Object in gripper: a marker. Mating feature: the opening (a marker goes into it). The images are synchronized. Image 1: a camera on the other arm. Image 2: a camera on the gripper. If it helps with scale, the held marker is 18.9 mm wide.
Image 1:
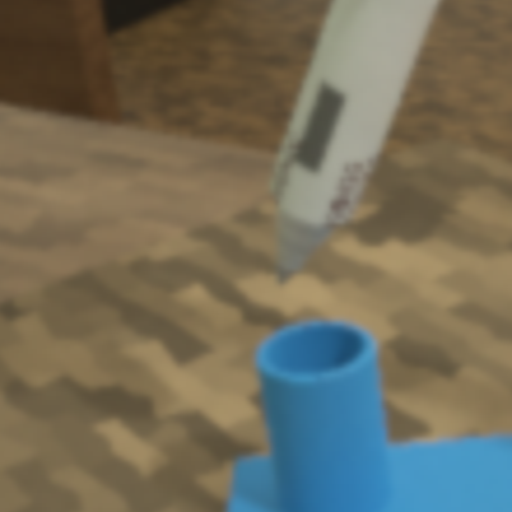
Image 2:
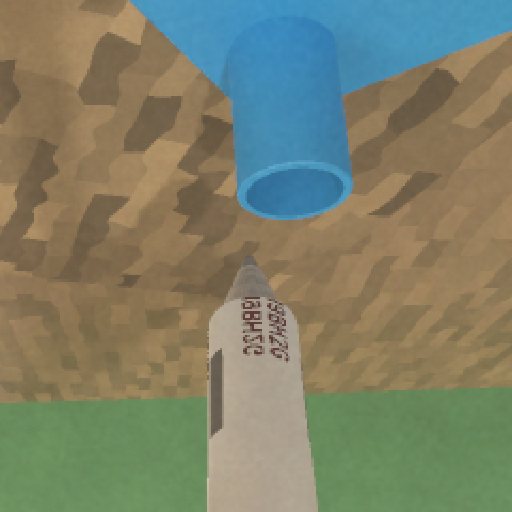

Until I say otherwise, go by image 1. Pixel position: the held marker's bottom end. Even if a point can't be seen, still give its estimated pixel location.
(281, 282)
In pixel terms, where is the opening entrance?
(315, 348)
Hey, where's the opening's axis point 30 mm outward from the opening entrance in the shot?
(297, 221)
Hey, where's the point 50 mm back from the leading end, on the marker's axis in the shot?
(349, 98)
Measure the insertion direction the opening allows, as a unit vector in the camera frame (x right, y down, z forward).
[0.11, 0.89, 0.45]
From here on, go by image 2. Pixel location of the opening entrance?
(294, 193)
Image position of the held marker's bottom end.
(249, 257)
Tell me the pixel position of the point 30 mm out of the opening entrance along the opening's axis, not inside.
(306, 320)
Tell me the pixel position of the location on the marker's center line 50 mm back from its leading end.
(257, 423)
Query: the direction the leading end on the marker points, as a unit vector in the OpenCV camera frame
[0.00, -0.68, 0.73]
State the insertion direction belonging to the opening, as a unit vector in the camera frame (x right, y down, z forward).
[-0.05, -0.94, 0.34]
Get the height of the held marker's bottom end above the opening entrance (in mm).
8.5 mm
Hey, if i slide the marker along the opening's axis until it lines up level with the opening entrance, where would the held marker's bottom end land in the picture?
(246, 225)
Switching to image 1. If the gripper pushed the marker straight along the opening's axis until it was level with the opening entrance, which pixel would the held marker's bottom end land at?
(286, 316)
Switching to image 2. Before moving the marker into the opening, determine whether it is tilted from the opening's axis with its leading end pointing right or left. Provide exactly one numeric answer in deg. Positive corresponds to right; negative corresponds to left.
0
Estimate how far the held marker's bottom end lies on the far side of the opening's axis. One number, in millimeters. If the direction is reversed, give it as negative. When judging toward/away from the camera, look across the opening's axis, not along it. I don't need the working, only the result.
13.3
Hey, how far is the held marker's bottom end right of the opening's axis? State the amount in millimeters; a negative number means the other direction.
-11.6
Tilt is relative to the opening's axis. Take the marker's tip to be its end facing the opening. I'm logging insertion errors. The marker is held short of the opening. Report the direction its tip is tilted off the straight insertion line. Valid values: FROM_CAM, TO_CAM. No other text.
FROM_CAM
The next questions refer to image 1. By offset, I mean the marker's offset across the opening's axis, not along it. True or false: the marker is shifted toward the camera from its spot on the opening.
False
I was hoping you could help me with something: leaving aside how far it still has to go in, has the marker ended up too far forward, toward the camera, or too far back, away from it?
back
